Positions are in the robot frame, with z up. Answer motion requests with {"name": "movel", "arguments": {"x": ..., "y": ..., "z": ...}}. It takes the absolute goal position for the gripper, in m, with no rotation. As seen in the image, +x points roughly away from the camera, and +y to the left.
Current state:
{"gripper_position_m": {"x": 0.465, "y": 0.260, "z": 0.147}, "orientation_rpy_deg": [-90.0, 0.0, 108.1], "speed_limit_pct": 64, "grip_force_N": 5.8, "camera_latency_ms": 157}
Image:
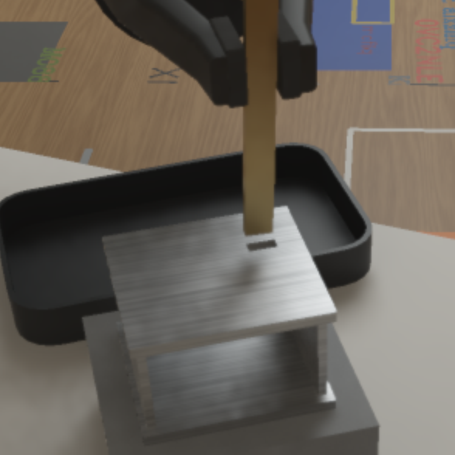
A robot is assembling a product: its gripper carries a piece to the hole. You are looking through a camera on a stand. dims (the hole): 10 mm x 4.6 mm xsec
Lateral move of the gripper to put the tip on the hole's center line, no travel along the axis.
{"name": "movel", "arguments": {"x": 0.466, "y": 0.259, "z": 0.147}}
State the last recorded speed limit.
64%
